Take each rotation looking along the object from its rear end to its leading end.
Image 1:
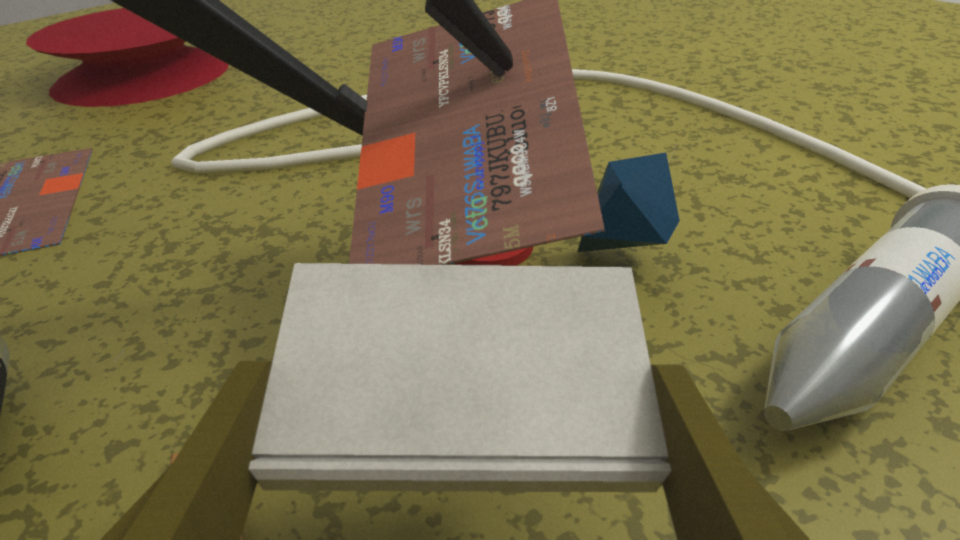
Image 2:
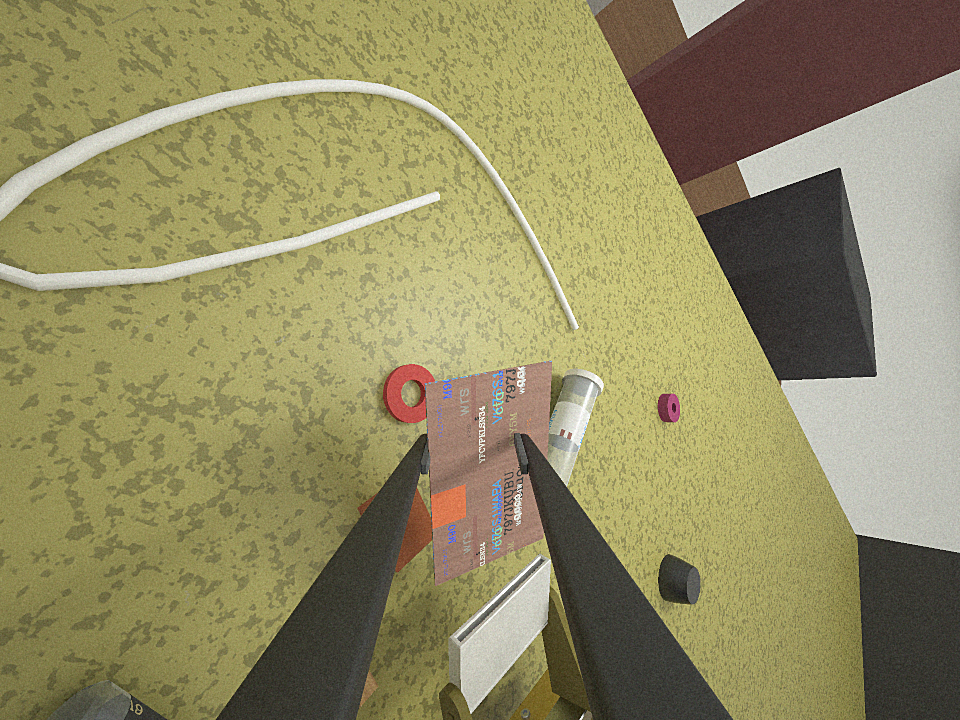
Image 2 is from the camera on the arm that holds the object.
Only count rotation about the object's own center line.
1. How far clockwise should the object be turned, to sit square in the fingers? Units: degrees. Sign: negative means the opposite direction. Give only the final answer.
+28
